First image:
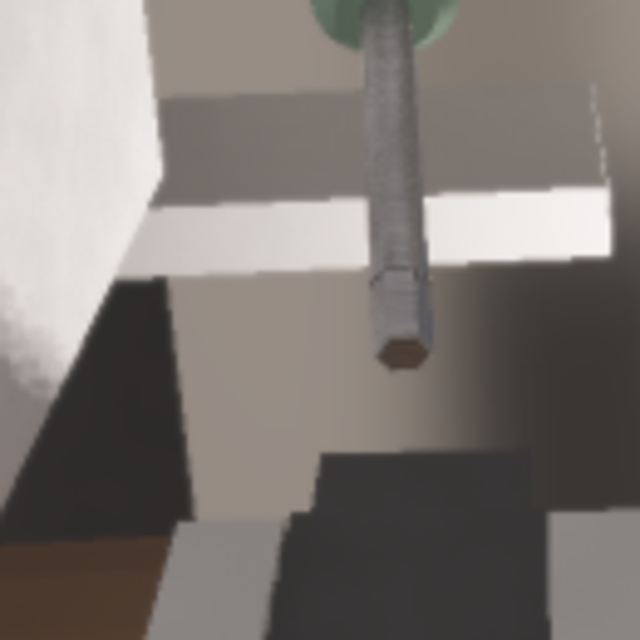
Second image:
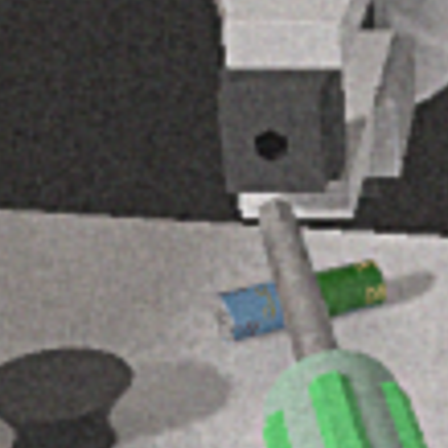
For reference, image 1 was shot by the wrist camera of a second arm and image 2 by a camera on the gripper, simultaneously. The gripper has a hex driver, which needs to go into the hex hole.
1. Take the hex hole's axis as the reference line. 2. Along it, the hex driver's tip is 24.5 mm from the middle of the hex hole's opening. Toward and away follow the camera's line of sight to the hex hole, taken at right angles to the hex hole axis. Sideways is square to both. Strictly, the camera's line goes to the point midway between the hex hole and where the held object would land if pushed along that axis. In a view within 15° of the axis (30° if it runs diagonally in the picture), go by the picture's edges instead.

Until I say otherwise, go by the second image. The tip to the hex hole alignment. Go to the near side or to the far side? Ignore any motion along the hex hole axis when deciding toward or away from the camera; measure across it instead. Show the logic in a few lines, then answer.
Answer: The second image: tip at [275, 213], hex hole at [271, 146]
The first image: tip at [403, 354], hex hole at [429, 530]
Let g be the gap along the axis, d the offset away from the second image's camera, and s the offset to the right in the second image
s ≈ 5.4 mm
In the second image it looks 10.7 mm out along the axis: 0.37 g + 0.93 d - 0.02 s = 10.7
In the first image it looks 18.4 mm out along the axis: 0.64 g - 0.4 d + 0.66 s = 18.4
Solving: g = 24.4 mm, d = 1.9 mm
Answer: near side
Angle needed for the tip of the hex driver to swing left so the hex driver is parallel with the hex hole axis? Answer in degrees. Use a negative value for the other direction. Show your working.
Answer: Tip at [275, 213]
50 mm back along its center line: [319, 360]
If it were straight, that would be at [222, 341]
The difference has a component of 96.2 px right
At about 6.81 px/mm, that's 96.2 / 6.81 = 14.1 mm
Its rear end leans asin(14.1 / 50) = 16° that way, so its tip points left
Answer: -16
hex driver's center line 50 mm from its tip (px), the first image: [388, 61]
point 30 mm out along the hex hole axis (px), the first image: [442, 356]
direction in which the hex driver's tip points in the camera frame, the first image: [0.14, 0.66, -0.74]
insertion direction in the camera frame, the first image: [0.06, 0.43, -0.90]
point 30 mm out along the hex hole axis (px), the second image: [244, 204]
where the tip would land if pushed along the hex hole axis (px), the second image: [294, 165]
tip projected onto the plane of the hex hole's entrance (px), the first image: [387, 497]
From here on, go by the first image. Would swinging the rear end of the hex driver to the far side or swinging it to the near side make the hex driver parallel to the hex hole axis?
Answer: far side
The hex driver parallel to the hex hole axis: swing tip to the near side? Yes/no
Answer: yes
